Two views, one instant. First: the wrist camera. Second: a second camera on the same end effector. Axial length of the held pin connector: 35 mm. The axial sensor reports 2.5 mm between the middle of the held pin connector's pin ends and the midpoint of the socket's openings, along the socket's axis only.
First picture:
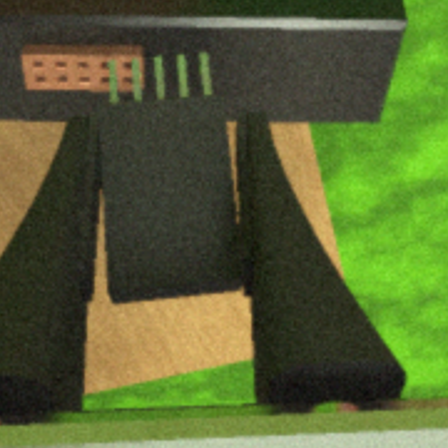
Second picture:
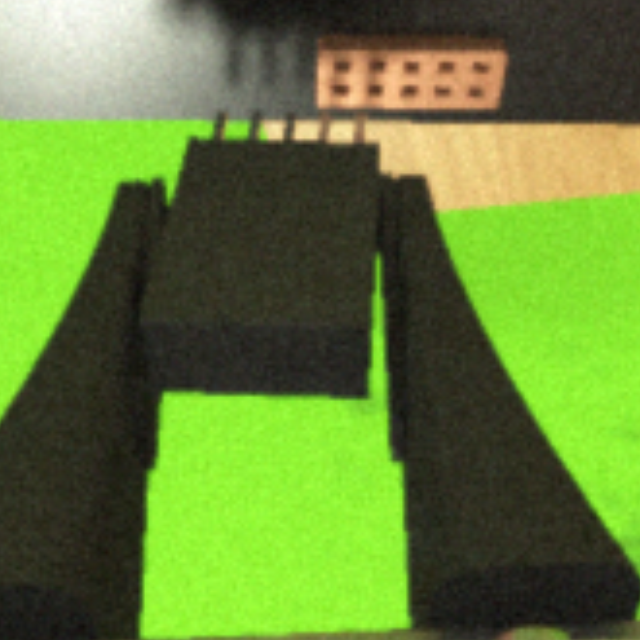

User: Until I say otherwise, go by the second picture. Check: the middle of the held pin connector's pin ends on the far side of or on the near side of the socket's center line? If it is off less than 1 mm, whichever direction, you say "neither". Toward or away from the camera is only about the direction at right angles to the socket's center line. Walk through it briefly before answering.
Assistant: The second picture: tip at (292, 131), socket at (410, 80)
The first picture: tip at (158, 63), socket at (83, 73)
Let g be the gap along the axis, d the offset away from the second picture's camera, and s the offset to the right in the second picture
s ≈ -12.3 mm
In the second picture it looks 4.3 mm out along the axis: 0.73 g + 0.68 d + 0.04 s = 4.3
In the first picture it looks -2.6 mm out along the axis: 0.75 g - 0.65 d + 0.13 s = -2.6
Solving: g = 2.5 mm, d = 4.4 mm
So: far side
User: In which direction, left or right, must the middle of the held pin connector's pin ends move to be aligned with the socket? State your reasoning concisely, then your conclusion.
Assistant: Tip at (292, 131), socket at (410, 80)
Gap along the axis ≈ 2.5 mm
Pushed straight in, it lands at (292, 113)
Its miss has a component of 119.8 px left
Scale that way ≈ 9.74 px/mm
Offset = 119.8 / 9.74 = 12.3 mm
So: right
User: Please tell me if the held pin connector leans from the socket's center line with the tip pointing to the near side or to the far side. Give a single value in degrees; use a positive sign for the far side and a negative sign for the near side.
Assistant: 17
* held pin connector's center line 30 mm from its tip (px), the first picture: (173, 254)
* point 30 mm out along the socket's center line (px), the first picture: (68, 235)
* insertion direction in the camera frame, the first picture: [-0.05, -0.73, 0.69]
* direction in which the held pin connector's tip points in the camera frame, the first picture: [-0.12, -0.89, 0.44]
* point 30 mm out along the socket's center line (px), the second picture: (430, 330)
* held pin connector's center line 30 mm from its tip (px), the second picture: (262, 318)
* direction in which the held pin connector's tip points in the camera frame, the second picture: [0.02, -0.49, 0.87]
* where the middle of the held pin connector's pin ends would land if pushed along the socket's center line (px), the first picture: (158, 51)
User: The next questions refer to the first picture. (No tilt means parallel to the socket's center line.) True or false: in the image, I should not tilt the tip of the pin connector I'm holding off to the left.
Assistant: True
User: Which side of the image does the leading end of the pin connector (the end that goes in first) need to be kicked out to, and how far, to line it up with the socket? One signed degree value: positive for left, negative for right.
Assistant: -6°
